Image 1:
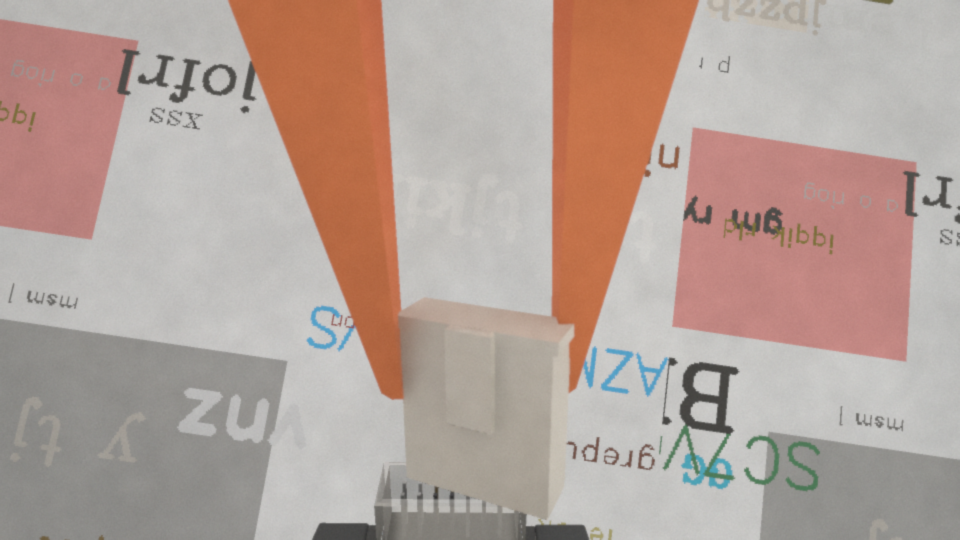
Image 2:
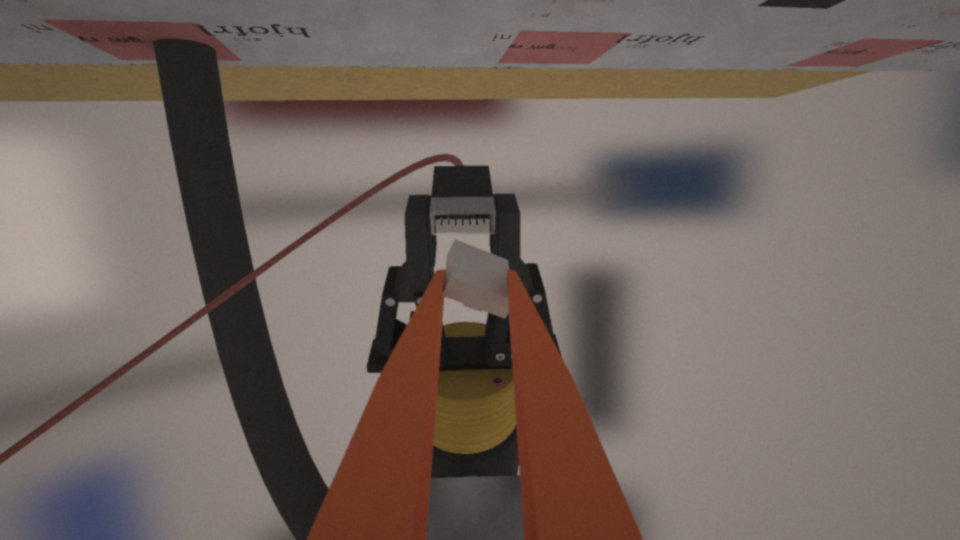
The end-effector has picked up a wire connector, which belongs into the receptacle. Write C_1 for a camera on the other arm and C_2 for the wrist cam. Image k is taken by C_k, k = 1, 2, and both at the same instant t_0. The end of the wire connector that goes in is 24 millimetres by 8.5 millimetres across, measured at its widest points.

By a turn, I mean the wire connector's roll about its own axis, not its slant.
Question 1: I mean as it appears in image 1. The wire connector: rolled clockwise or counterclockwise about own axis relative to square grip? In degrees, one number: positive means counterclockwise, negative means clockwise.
-25

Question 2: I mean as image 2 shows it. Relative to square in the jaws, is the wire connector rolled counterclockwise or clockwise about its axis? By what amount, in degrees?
25° clockwise

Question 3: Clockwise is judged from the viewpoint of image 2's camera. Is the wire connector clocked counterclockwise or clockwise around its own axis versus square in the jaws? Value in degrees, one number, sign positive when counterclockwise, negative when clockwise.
-25

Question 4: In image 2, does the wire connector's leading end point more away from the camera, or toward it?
Away

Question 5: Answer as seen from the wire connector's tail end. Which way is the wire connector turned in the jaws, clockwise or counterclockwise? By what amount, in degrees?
25° clockwise
